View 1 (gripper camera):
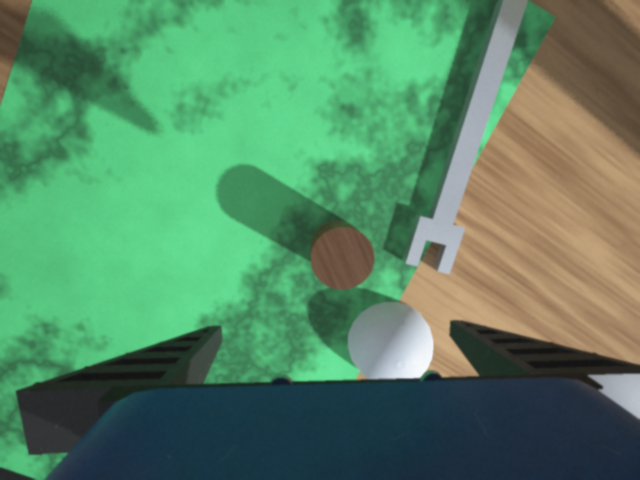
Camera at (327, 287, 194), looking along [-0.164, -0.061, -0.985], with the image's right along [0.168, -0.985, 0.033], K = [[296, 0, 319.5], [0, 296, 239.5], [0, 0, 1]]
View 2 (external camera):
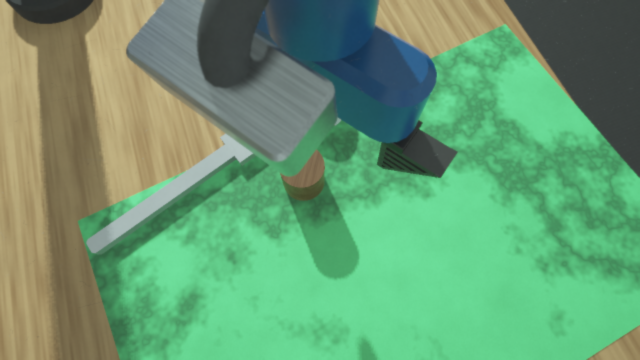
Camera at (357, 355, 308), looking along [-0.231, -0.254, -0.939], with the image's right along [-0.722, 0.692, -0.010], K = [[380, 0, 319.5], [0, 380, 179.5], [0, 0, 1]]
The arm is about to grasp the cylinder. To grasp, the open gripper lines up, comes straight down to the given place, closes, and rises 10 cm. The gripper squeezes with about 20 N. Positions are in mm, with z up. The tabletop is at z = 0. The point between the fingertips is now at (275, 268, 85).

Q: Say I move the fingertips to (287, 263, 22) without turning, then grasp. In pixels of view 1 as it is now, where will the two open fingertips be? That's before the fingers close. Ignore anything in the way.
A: (264, 264) and (413, 262)

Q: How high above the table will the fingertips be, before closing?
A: 22 mm

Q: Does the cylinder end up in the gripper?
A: Yes.

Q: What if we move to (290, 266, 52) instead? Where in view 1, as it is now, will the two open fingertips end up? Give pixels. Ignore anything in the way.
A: (248, 272) and (428, 269)

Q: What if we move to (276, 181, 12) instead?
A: (388, 295) and (524, 293)

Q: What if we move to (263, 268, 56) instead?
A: (236, 327) and (417, 323)
